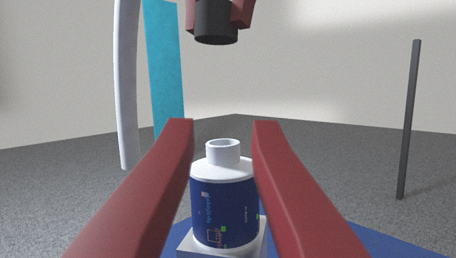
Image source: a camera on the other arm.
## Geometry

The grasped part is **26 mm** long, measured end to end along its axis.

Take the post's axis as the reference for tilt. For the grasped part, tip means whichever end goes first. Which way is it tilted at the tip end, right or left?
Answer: left
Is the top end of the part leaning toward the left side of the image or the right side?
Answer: Right side
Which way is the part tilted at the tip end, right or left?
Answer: Left
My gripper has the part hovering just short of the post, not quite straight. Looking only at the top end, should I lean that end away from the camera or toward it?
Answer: Toward the camera.
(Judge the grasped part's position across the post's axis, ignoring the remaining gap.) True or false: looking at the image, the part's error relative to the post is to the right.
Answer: False
